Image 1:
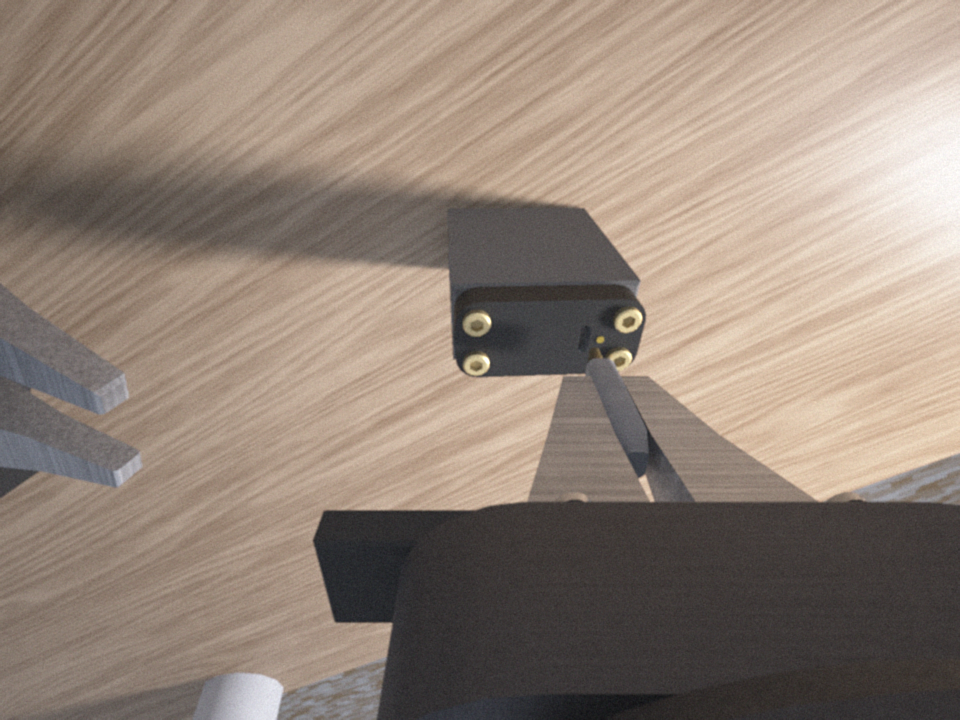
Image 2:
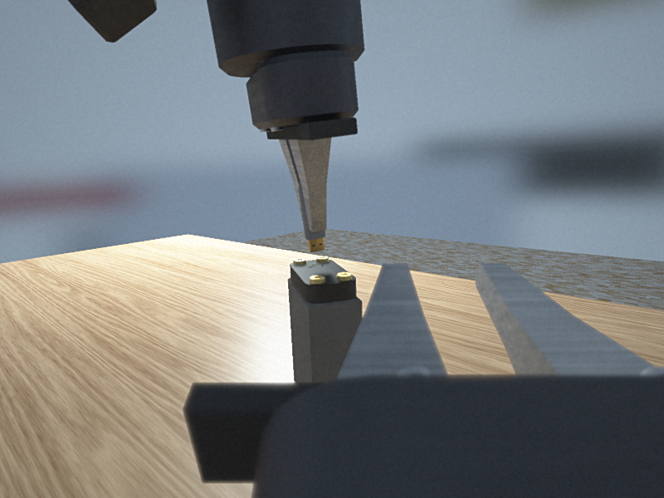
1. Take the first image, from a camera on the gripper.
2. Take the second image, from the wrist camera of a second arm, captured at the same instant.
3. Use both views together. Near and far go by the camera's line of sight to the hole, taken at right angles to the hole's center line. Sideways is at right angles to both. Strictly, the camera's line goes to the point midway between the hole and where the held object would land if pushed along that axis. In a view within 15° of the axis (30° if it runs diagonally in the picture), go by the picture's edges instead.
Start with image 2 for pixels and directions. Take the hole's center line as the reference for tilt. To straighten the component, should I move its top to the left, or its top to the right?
Top to the right

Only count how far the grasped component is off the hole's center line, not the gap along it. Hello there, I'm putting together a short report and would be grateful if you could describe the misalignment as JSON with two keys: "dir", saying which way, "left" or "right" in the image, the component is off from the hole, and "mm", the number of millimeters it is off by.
{"dir": "right", "mm": 1.2}

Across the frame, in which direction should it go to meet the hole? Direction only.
left

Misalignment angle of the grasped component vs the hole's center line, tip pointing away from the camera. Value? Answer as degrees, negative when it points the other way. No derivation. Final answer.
+6

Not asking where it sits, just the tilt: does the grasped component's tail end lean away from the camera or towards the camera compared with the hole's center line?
towards
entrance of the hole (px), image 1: (584, 339)
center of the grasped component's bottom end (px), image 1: (592, 361)
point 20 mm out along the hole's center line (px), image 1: (606, 387)
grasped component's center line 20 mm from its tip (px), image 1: (611, 407)
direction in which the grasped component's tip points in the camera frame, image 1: [0.00, -0.50, 0.87]
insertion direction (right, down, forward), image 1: [-0.07, -0.59, 0.81]
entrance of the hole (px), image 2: (315, 266)
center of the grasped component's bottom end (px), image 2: (317, 250)
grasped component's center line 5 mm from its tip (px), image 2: (316, 241)
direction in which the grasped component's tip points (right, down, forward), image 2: [0.12, 0.95, 0.29]
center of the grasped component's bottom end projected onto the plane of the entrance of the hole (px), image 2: (318, 266)
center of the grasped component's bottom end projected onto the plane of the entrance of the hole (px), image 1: (584, 343)
